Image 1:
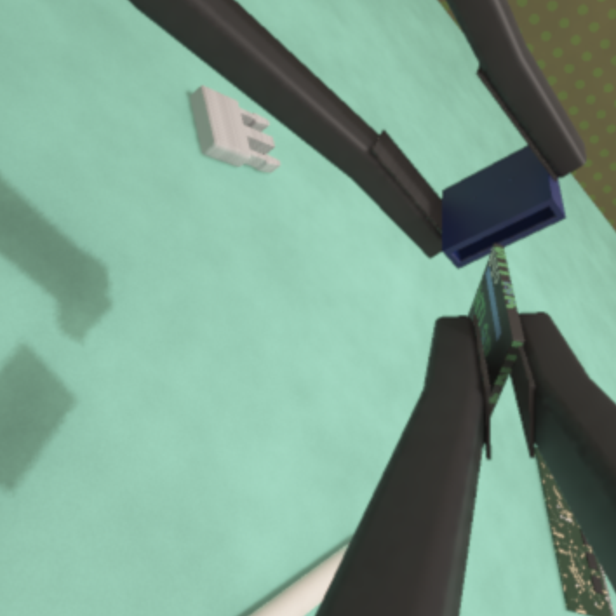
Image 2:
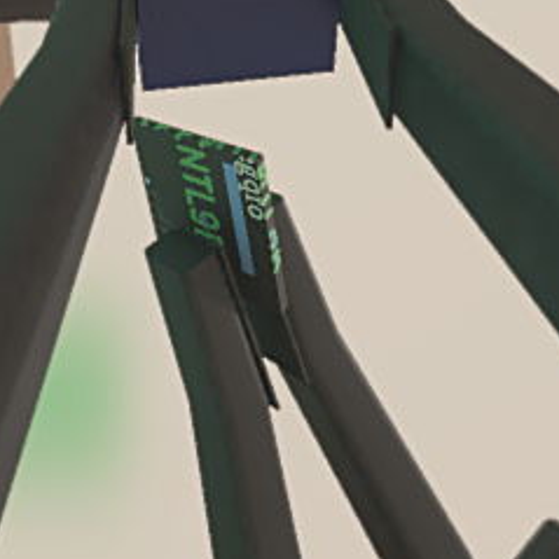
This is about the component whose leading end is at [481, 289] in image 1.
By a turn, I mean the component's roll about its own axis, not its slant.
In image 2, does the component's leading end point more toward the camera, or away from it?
Toward
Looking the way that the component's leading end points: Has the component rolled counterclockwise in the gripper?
No
